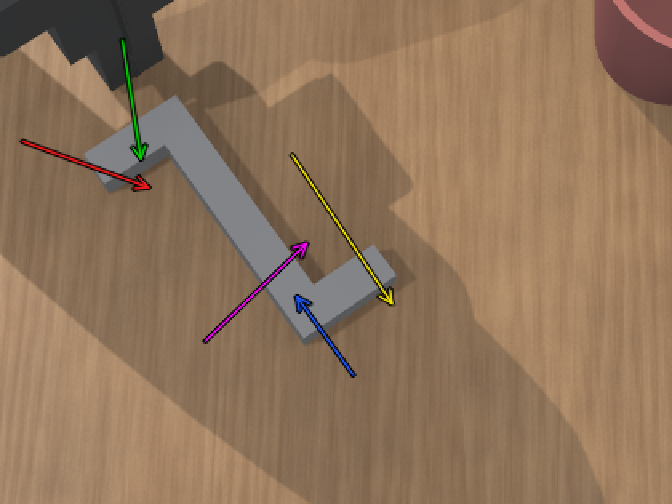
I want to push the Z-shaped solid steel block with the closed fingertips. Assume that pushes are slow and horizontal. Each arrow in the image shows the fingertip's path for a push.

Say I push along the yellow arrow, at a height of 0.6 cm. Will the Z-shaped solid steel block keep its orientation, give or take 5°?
No
